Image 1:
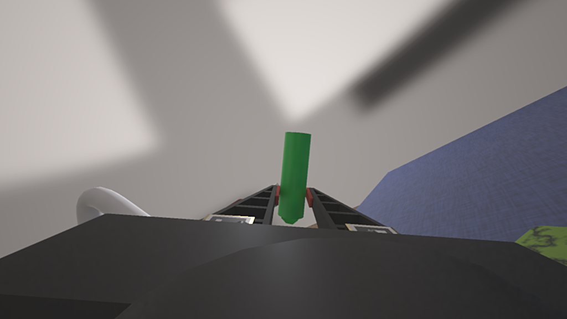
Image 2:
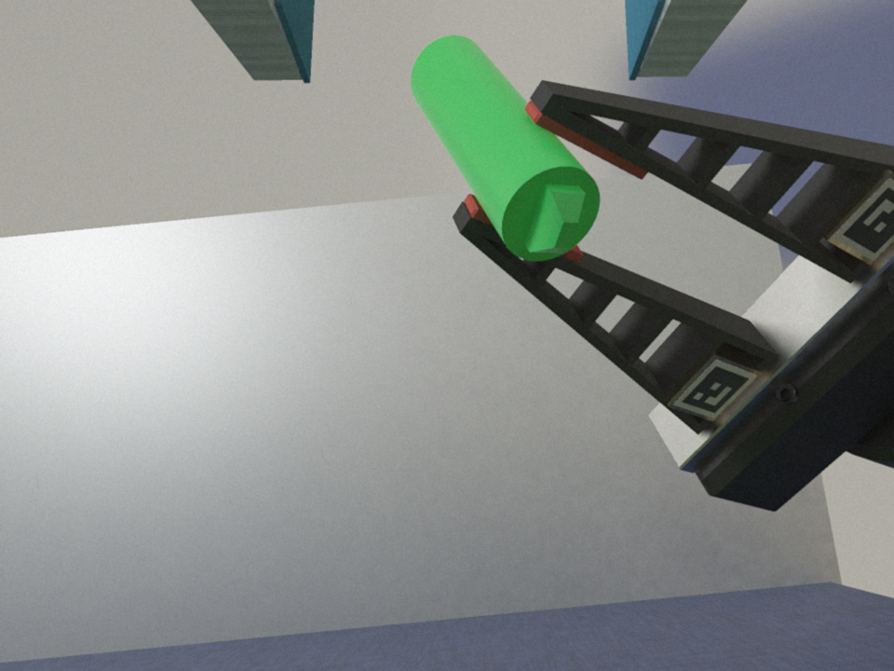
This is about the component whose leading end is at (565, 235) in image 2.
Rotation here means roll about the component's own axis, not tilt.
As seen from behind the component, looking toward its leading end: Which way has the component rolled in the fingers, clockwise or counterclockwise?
Clockwise
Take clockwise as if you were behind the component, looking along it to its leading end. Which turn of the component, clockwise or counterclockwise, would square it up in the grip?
Counterclockwise
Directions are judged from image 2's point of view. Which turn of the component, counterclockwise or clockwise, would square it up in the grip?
Clockwise
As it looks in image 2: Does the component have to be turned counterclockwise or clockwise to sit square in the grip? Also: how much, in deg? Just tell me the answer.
19 degrees clockwise
